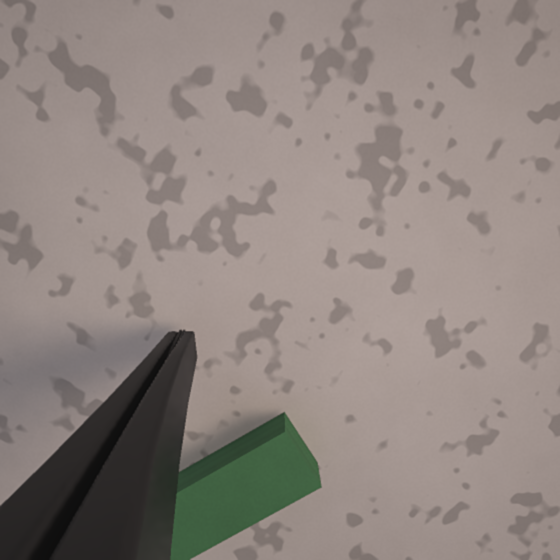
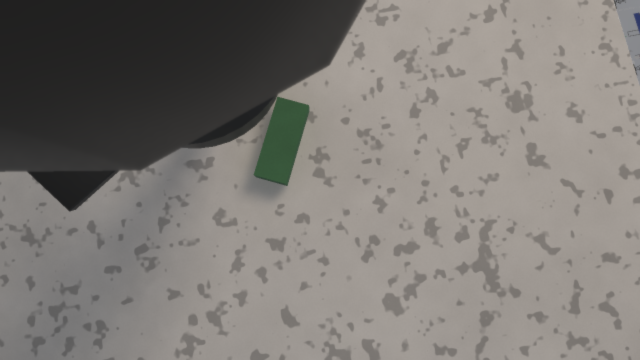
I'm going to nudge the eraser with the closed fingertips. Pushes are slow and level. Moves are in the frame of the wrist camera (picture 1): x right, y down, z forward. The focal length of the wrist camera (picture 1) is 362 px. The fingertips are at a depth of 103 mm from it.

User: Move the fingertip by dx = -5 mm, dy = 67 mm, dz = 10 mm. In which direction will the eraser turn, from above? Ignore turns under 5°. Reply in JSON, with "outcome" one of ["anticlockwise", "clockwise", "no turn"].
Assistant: {"outcome": "anticlockwise"}
